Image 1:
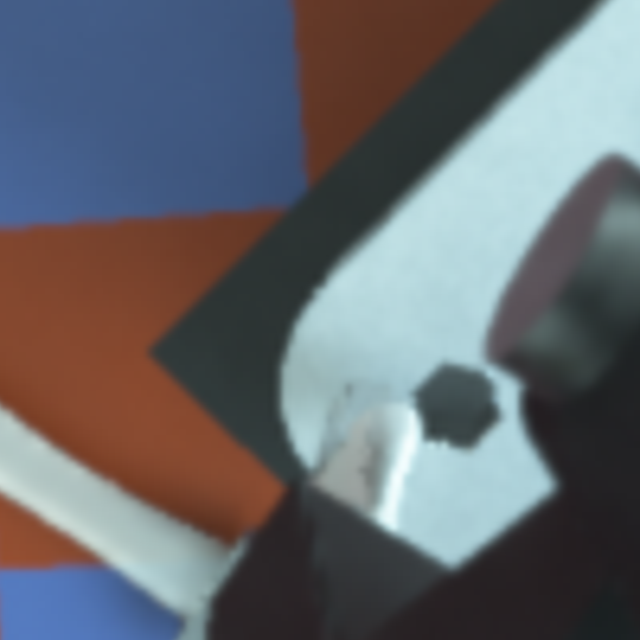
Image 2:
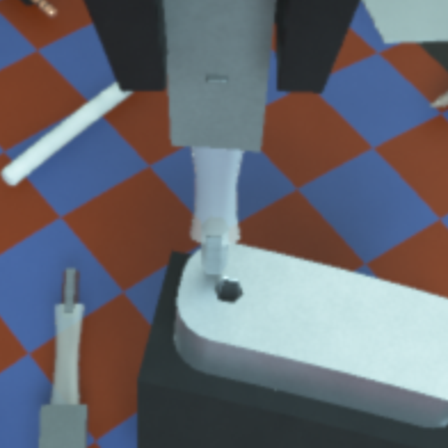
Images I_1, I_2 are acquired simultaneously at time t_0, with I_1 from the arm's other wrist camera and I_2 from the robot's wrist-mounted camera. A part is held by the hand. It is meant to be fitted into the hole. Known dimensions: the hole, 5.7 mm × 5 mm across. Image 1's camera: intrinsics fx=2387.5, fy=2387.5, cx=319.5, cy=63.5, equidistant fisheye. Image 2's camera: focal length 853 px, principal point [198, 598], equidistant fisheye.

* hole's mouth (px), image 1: [456, 407]
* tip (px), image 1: [369, 416]
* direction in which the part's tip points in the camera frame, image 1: [0.06, -0.09, 0.99]
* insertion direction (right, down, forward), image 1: [0.06, -0.01, 1.00]
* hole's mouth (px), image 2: [228, 290]
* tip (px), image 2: [213, 264]
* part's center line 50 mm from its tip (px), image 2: [218, 103]
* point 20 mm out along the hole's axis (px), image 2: [240, 236]
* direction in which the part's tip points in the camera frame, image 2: [0.00, 0.09, 1.00]
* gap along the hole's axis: 2.4 mm
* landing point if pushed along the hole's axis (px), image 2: [212, 271]
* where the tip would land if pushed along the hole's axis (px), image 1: [371, 410]

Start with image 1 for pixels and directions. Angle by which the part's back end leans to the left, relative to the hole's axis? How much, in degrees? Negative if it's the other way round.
0.1

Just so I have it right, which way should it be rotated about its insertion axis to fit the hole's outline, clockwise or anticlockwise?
Clockwise

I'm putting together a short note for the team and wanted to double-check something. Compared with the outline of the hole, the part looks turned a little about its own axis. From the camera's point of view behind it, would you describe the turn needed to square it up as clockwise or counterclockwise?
Clockwise

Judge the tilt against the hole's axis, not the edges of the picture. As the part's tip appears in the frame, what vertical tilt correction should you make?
Tip tilted down

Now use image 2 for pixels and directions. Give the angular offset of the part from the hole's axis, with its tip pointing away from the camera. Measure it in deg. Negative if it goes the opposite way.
3.0

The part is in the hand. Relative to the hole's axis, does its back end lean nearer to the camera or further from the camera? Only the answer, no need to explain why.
nearer
